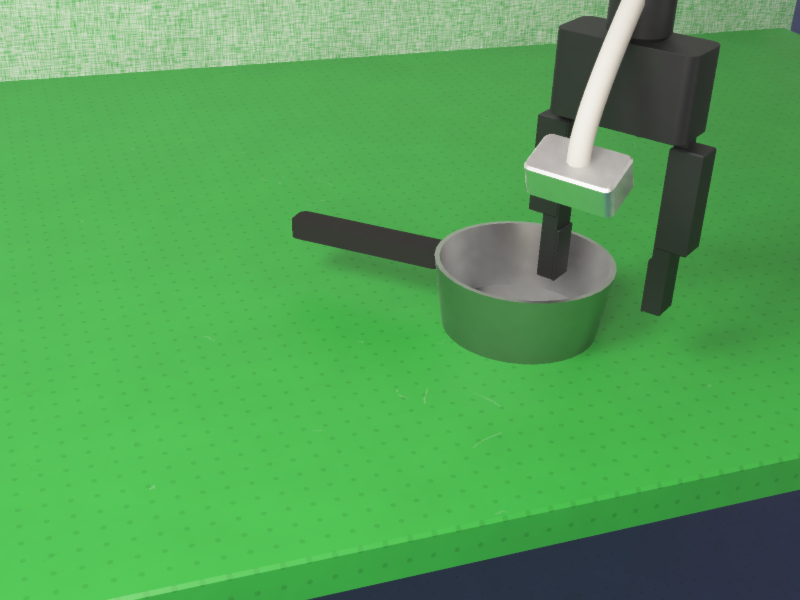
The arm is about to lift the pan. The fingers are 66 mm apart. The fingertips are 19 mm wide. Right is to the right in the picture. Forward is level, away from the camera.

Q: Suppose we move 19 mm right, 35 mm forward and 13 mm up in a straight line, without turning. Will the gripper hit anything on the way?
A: No.
